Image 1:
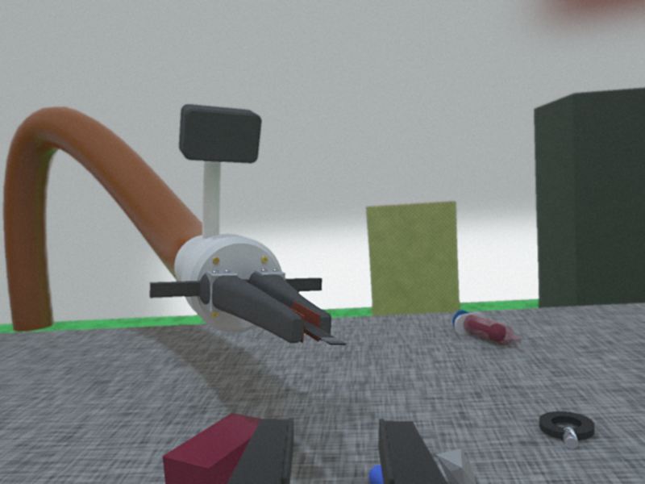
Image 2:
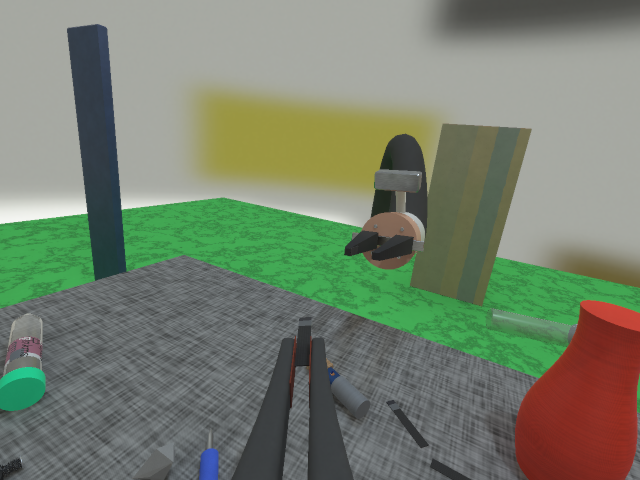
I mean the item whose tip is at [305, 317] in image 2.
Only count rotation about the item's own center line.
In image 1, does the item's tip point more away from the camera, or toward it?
Toward
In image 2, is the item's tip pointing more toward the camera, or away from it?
Away
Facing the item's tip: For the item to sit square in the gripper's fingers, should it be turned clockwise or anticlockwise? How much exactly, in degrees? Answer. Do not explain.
Anticlockwise, 4°
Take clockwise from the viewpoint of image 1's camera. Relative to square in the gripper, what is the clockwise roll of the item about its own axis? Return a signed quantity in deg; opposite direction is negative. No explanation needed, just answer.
4
